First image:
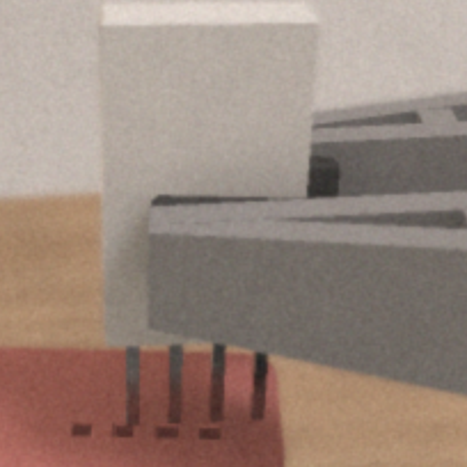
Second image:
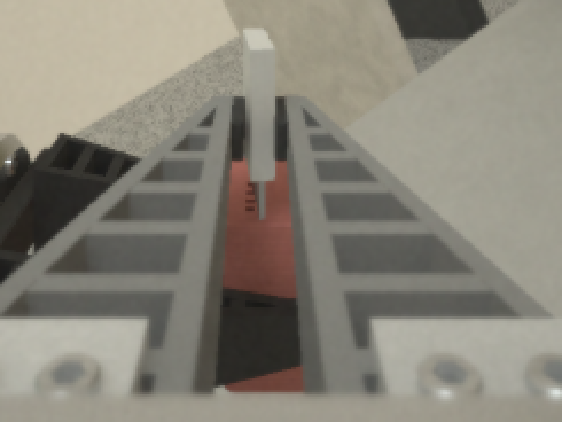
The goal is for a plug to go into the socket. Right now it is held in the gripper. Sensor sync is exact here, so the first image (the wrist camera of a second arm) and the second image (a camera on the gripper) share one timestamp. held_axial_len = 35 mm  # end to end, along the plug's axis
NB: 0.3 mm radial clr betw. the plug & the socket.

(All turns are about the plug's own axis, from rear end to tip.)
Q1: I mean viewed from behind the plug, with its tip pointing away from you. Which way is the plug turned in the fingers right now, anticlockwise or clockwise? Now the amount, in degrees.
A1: 6° anticlockwise
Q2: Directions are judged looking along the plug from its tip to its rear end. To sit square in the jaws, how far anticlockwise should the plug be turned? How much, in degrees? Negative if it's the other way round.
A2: 6
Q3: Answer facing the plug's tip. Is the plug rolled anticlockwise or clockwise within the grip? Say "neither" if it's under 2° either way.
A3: Clockwise
